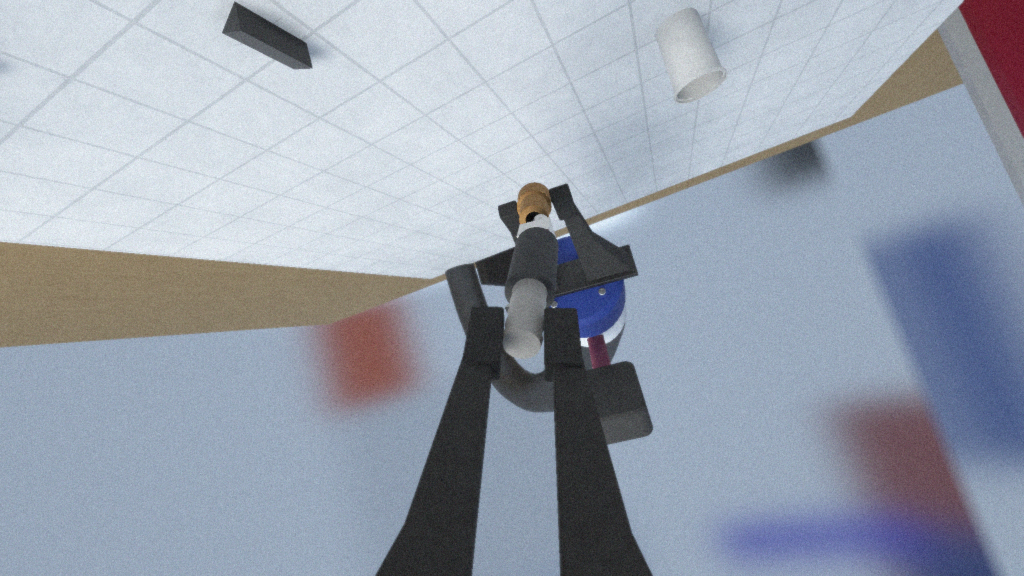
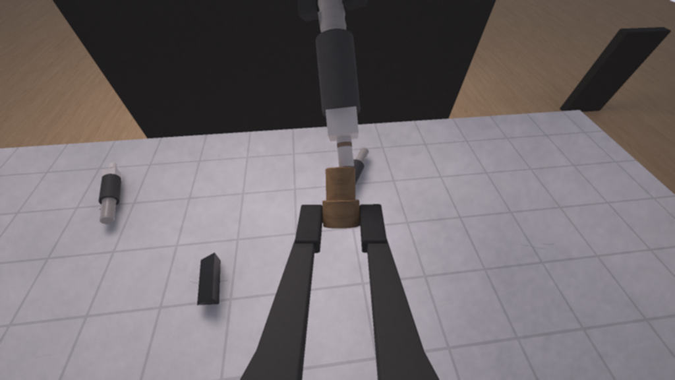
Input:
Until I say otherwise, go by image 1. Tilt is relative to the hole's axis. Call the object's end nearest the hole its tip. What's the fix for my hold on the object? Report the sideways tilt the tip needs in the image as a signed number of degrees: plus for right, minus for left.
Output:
-4.3°

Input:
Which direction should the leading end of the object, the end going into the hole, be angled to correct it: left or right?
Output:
left

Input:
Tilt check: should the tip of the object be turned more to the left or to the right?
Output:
left

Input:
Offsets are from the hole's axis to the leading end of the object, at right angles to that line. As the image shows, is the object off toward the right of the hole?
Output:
Yes

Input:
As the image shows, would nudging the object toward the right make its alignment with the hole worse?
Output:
Yes

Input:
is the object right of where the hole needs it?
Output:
yes
